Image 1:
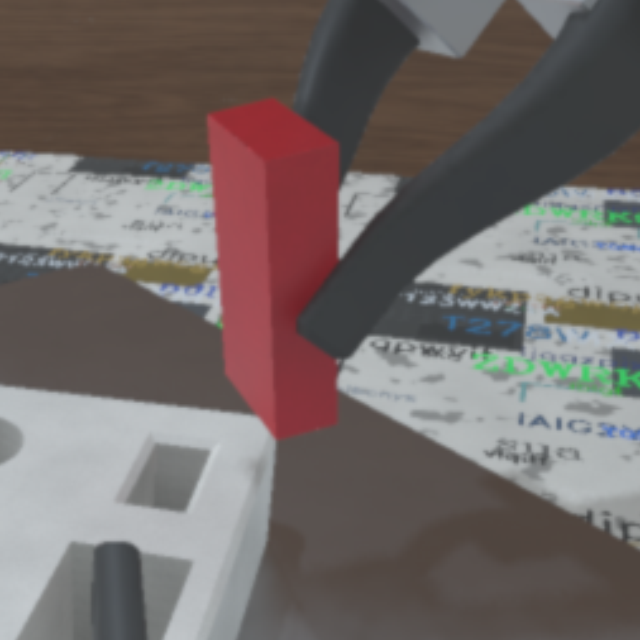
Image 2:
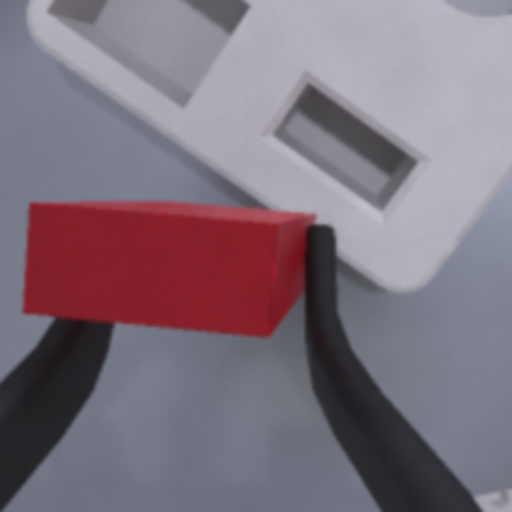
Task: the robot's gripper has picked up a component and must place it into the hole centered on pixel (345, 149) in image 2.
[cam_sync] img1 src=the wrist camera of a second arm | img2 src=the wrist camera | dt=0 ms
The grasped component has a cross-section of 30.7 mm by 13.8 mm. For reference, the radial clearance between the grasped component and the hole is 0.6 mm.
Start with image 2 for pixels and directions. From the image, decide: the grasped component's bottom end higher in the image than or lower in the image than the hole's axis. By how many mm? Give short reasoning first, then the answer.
Tip at x=238, y=241, hole at x=345, y=149
Gap along the axis ≈ 27.0 mm
Pushed straight in, it lands at x=255, y=219
Its miss has a component of 70.7 px toward the bottom of the picture
Scale that way ≈ 4.22 px/mm
Offset = 70.7 / 4.22 = 16.8 mm
Final answer: 16.8 mm lower

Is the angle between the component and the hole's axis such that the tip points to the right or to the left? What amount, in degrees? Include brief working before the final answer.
Tip at x=238, y=241
50 mm back along its center line: x=169, y=262
If it were straight, that would be at x=181, y=314
The difference has a component of 11.6 px to the left
At about 7.36 px/mm, that's 11.6 / 7.36 = 1.6 mm
Its back end leans asin(1.6 / 50) = 2° that way, so its tip points to the right
Final answer: 2° right

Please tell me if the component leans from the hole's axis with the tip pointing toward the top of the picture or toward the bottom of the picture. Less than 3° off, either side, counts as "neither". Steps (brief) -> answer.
Tip at x=238, y=241
50 mm back along its center line: x=169, y=262
If it were straight, that would be at x=181, y=314
The difference has a component of 50.6 px toward the top of the picture
At about 7.23 px/mm, that's 50.6 / 7.23 = 7.0 mm
Its back end leans asin(7.0 / 50) = 8° that way, so its tip points toward the bottom of the picture
Final answer: down

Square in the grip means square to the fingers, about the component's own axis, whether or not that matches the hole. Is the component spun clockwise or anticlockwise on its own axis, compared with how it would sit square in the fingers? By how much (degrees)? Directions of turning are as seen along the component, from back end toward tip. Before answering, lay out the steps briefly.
Across its tip, its midline runs from x=236, y=275 to x=241, y=207
Square in the fingers, that would run from x=238, y=275 to x=238, y=207
So it's rolled about 5° clockwise
Final answer: 5° clockwise

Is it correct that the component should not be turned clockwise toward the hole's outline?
No

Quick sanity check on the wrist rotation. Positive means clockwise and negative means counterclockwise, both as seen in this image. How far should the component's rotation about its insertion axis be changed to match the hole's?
31°

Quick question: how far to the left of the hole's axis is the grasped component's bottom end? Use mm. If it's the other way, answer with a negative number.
21.1
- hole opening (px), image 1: x=169, y=470
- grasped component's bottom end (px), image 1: x=279, y=398
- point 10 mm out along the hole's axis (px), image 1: x=170, y=434
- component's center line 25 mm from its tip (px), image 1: x=275, y=295
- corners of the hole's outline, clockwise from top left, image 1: x=155, y=436, x=212, y=443, x=184, y=508, x=123, y=499
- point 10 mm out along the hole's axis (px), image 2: x=344, y=152
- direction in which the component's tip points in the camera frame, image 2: [0.09, -0.04, 0.99]
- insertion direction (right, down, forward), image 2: [0.06, -0.18, 0.98]
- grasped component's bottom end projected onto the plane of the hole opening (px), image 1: x=269, y=500

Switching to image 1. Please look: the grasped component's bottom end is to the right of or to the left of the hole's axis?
right
